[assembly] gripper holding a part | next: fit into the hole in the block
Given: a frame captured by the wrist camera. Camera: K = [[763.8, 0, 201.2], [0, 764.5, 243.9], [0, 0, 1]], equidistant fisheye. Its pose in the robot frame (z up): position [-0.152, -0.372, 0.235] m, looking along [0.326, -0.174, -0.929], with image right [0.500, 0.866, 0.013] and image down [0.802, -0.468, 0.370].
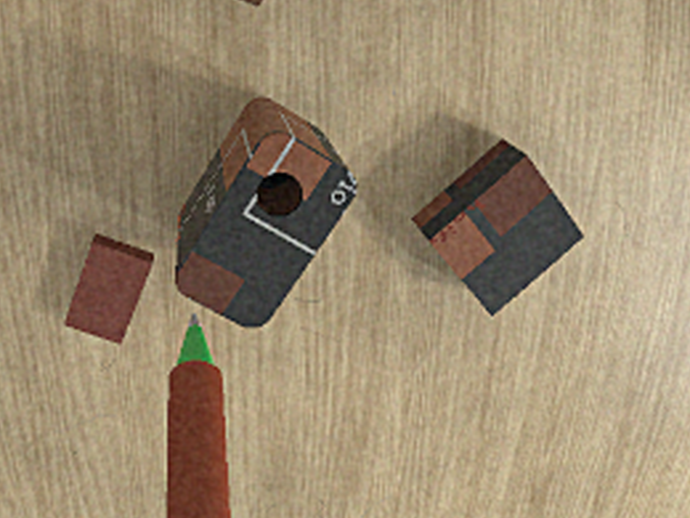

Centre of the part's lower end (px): (194, 315)
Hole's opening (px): (279, 194)
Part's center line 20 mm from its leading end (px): (195, 381)
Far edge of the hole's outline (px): (282, 216)
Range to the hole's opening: 19.7 cm
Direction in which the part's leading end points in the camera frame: [-0.02, -0.58, 0.82]
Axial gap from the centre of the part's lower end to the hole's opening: 38.6 mm
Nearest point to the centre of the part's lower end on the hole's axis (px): (299, 251)
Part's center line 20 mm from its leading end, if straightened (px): (194, 362)
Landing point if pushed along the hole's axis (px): (193, 248)
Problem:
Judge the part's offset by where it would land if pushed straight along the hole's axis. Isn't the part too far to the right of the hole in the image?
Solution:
No
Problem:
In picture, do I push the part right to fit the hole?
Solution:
Yes
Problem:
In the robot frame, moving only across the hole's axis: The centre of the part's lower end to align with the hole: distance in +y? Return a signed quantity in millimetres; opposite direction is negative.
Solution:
26.6
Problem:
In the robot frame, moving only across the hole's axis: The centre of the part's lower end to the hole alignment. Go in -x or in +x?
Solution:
-x
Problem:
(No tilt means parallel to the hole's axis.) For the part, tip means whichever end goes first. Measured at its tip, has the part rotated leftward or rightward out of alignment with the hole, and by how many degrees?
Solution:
Rightward, 2°
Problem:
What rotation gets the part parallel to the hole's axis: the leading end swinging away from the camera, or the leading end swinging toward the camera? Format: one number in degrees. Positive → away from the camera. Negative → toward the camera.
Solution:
13
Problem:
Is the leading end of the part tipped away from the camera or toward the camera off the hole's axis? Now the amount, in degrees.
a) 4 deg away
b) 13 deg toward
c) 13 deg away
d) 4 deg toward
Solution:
b
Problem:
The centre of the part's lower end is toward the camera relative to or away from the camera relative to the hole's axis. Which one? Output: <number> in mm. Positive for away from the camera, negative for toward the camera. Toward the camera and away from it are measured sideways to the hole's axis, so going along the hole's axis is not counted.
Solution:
11.0
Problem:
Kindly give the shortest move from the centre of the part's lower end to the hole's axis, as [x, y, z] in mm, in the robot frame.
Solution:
[-1.8, 26.6, 0.0]
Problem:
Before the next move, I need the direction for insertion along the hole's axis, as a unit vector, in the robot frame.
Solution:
[0.00, 0.00, -1.00]
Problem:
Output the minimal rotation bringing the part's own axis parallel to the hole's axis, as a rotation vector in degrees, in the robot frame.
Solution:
[-6, -12, 0]
